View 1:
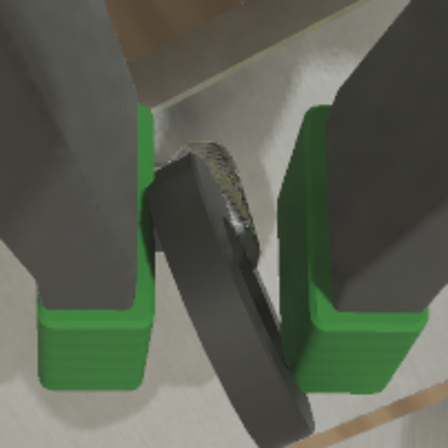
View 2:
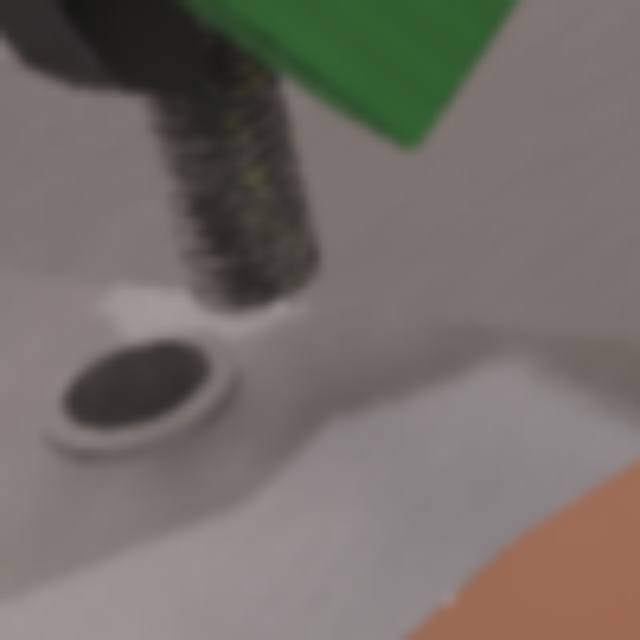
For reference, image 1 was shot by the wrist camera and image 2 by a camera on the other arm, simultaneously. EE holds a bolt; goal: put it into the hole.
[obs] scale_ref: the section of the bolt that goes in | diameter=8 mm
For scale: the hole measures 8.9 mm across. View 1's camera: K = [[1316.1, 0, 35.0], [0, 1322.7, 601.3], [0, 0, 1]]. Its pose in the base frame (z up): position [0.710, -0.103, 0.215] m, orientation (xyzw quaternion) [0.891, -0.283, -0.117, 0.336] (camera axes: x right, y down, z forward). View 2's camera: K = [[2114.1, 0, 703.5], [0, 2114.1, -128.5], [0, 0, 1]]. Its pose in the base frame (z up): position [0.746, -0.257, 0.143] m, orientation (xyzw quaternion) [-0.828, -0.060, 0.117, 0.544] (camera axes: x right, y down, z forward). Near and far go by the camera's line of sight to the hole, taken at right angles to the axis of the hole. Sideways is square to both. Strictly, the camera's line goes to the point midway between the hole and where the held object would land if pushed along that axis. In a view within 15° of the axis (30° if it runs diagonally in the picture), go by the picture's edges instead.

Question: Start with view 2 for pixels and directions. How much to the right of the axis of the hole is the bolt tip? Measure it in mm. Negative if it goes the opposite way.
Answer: 8.2

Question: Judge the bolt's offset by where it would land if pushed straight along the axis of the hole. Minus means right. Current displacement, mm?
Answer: -8.2 mm

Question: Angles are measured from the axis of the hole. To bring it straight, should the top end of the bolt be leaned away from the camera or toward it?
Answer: Lean it 2 degrees away from the camera.

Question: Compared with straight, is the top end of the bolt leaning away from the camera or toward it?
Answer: Toward

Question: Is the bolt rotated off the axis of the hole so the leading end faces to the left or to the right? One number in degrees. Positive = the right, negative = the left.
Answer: -1
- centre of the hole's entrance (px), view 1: [160, 216]
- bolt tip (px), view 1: [199, 173]
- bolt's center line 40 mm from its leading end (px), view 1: [249, 368]
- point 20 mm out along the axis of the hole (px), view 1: [170, 302]
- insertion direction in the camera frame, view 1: [0.02, -0.66, 0.75]
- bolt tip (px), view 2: [257, 280]
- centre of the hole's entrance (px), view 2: [137, 383]
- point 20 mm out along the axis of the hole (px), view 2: [54, 89]
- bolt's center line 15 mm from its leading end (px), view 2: [206, 59]
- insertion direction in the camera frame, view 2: [0.13, 0.92, 0.38]
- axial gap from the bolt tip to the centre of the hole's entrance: 4.9 mm
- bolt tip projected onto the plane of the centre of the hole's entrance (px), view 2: [274, 347]
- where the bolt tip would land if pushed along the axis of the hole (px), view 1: [196, 154]
